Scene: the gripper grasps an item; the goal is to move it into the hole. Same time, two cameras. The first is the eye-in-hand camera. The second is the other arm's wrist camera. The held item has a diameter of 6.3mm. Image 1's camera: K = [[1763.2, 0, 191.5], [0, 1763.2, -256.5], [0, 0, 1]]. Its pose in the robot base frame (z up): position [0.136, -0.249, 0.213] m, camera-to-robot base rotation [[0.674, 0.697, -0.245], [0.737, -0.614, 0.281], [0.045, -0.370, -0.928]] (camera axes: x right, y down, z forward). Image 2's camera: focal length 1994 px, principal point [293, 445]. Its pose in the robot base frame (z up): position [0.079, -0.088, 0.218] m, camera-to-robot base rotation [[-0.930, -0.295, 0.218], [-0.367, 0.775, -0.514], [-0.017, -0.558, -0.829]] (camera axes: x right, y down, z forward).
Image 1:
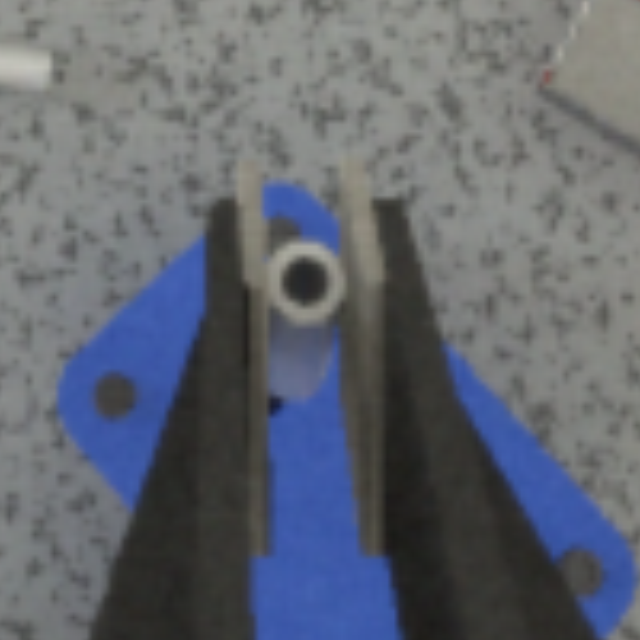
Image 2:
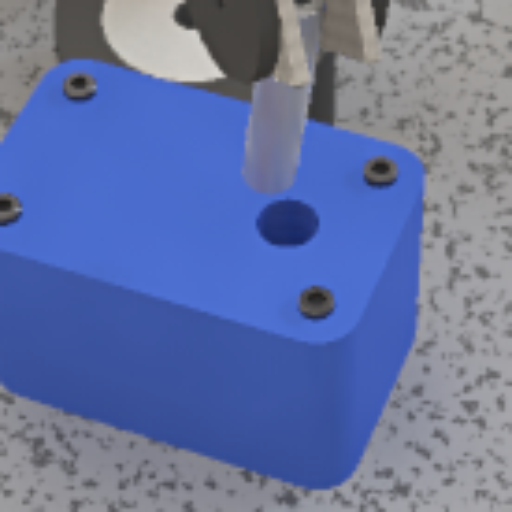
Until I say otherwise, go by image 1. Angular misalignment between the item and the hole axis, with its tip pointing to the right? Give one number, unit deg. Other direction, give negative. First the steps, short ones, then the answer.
Tip at [292, 364]
30 mm back along its center line: [304, 286]
If it were straight, that would be at [331, 347]
The difference has a component of 24.7 px to the left
At about 13.08 px/mm, that's 24.7 / 13.08 = 1.9 mm
Its rear end leans asin(1.9 / 30) = 4° that way, so its tip points to the right
Answer: 4
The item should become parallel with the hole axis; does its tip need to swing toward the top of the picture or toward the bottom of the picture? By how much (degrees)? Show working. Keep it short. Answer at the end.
Tip at [292, 364]
30 mm back along its center line: [304, 286]
If it were straight, that would be at [331, 347]
The difference has a component of 61.1 px toward the top of the picture
At about 13.78 px/mm, that's 61.1 / 13.78 = 4.4 mm
Its rear end leans asin(4.4 / 30) = 8° that way, so its tip points toward the bottom of the picture
Answer: 8° up
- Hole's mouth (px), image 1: [255, 377]
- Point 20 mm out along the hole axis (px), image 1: [273, 368]
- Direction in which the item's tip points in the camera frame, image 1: [0.02, 0.50, 0.86]
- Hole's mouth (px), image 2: [287, 223]
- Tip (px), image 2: [268, 172]
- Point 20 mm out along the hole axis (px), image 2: [284, 108]
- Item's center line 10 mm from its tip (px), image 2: [277, 119]
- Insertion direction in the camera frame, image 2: [0.02, 0.56, 0.83]
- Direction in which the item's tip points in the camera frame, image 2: [-0.10, 0.47, 0.88]
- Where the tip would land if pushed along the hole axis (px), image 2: [271, 234]
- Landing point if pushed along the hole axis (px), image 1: [281, 369]
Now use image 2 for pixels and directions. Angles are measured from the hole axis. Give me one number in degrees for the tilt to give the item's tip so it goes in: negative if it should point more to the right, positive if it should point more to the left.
-7°
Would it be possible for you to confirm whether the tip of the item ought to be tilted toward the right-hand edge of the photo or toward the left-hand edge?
It ought to be tilted toward the right-hand edge.
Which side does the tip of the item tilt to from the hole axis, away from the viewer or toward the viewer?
Away
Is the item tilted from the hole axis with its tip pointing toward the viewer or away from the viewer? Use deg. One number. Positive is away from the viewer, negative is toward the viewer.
6
